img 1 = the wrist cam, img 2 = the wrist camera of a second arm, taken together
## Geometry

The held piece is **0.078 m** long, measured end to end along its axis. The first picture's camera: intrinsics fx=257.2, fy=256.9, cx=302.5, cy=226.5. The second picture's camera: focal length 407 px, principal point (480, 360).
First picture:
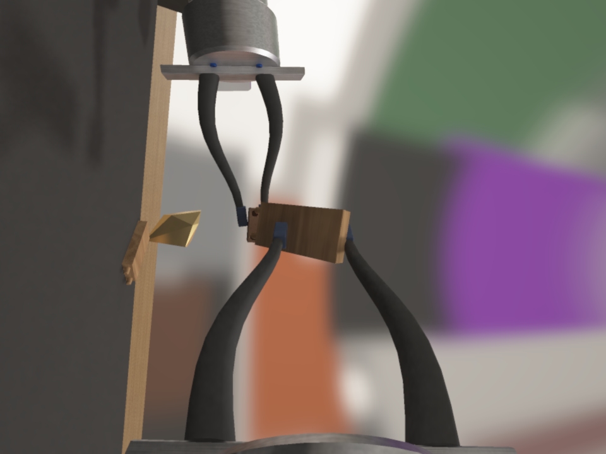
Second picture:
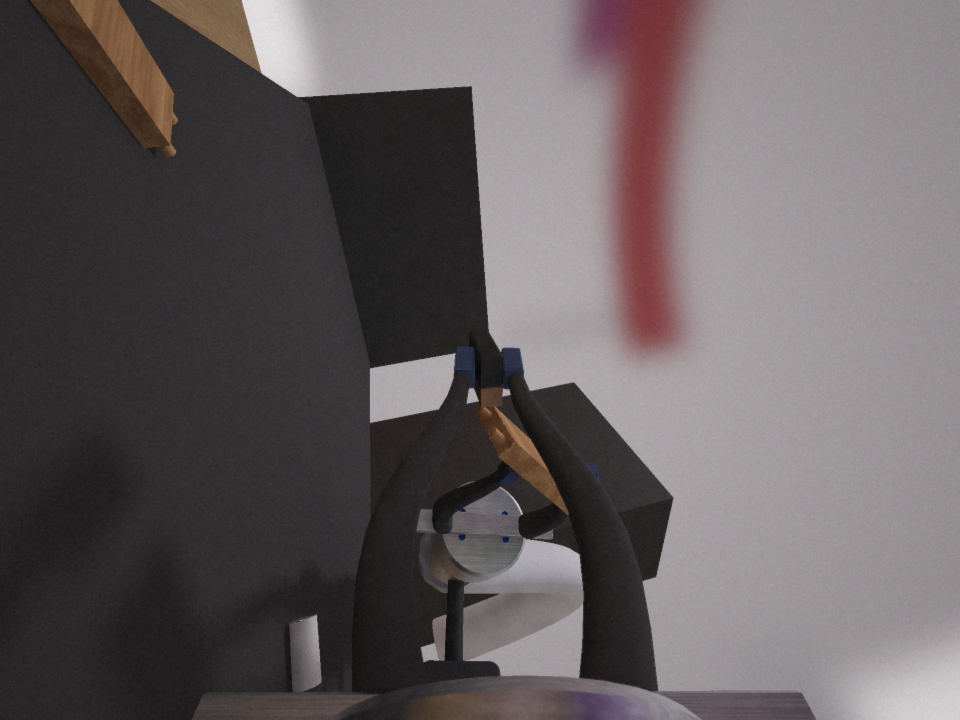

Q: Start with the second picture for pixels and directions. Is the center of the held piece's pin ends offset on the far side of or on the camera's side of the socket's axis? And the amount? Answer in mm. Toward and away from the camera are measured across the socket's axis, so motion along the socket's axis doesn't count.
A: Camera's side, 2.7 mm
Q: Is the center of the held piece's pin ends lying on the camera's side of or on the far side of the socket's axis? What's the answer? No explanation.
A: Camera's side
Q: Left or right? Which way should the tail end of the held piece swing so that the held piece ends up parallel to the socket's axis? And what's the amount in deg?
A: Left, 38°
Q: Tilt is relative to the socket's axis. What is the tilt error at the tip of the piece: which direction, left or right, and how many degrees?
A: Left, 38°
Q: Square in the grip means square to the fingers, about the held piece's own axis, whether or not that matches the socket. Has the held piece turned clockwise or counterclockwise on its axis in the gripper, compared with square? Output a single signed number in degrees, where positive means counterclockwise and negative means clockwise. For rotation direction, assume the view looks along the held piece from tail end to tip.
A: -12
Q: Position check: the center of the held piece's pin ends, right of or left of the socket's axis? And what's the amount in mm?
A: Left, 0.1 mm
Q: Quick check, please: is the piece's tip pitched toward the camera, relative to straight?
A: Yes
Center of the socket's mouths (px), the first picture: (254, 225)
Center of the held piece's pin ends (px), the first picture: (254, 222)
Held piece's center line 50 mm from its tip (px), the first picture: (306, 231)
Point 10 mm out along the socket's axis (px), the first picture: (254, 225)
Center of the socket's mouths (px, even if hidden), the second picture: (484, 390)
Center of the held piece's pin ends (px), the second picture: (484, 419)
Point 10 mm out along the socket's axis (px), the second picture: (484, 409)
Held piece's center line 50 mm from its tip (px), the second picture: (543, 471)
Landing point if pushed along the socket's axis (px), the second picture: (484, 393)
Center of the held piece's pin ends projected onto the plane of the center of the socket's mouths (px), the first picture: (253, 222)
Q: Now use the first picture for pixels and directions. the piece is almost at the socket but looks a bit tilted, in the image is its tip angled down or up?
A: its tip is angled up.
